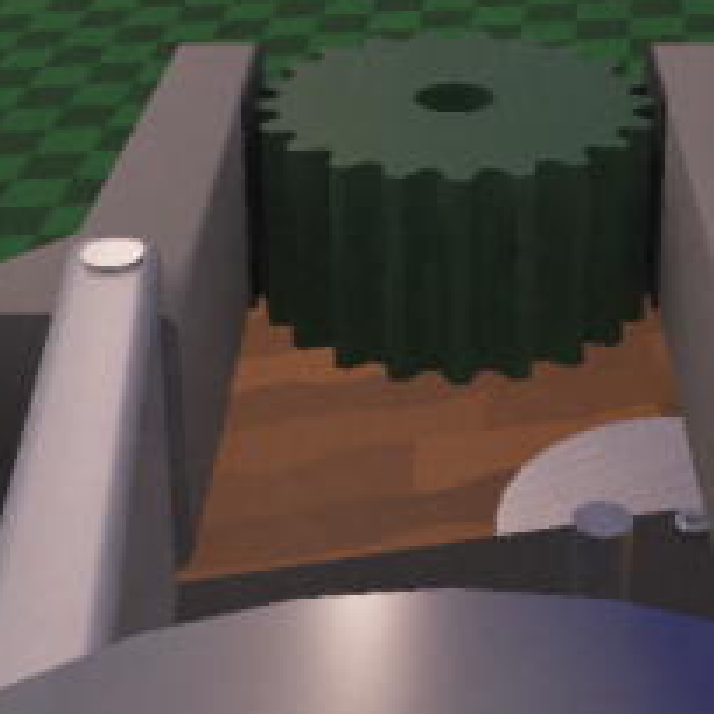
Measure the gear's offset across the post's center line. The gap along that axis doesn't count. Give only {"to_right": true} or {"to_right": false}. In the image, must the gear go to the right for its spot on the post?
{"to_right": true}
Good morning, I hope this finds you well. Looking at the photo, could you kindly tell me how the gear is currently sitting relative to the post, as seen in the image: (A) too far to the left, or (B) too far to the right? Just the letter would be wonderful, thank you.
A
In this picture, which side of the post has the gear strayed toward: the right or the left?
It has strayed toward the left.
